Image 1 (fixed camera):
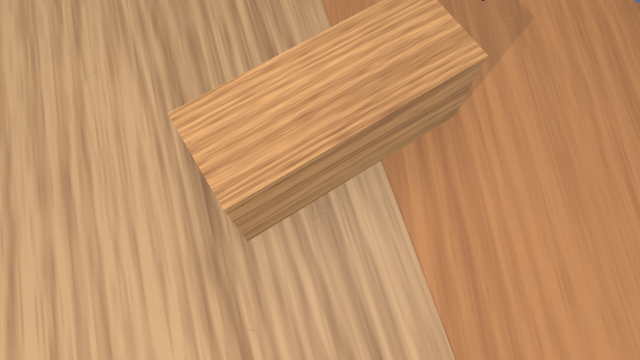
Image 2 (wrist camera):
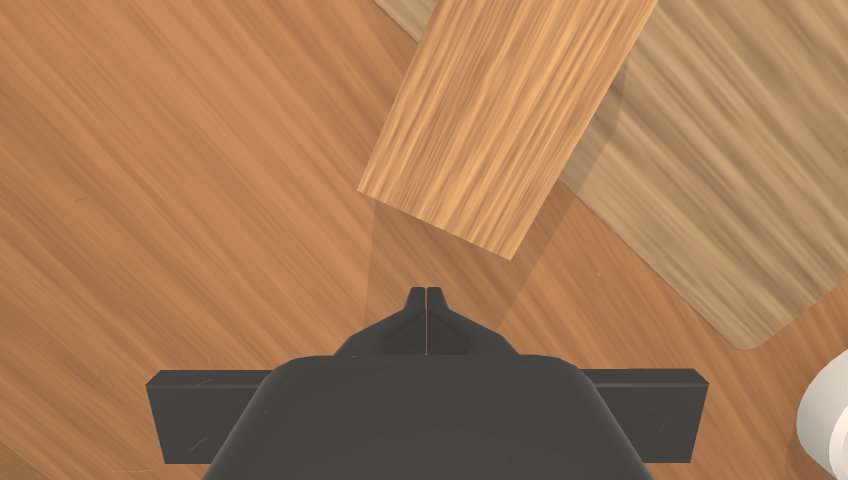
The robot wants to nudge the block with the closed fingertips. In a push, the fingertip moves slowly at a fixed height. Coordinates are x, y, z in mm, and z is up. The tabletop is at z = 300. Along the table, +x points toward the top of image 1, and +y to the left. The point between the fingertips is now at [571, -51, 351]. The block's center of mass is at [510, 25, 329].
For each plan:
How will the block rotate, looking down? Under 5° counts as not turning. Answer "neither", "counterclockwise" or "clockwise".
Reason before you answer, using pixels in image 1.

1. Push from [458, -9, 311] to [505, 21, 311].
Center of mass: [330, 115]
Path: [398, 224] to [337, 140]
Looking along the push, its line passes 1 mm right of the center of mass.
That leaves almost no lever to turn it.
Answer: neither
